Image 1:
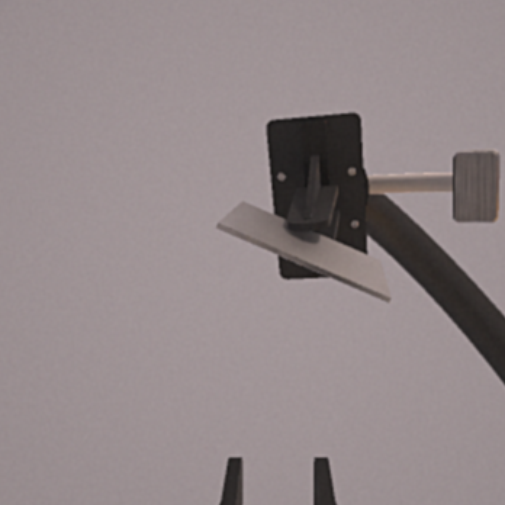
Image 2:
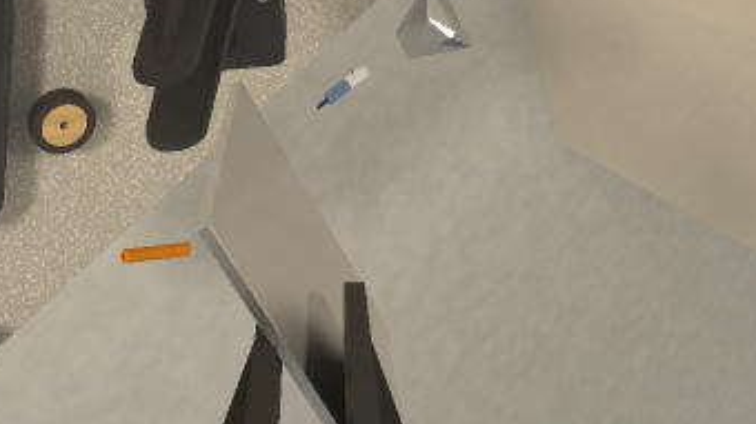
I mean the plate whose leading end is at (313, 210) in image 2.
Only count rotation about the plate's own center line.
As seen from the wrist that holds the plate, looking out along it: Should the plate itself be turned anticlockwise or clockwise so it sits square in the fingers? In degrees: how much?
Clockwise, 28°
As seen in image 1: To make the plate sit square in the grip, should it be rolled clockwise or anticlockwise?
Anticlockwise
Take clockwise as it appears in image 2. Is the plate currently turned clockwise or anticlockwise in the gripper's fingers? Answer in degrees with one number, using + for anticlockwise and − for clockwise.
28
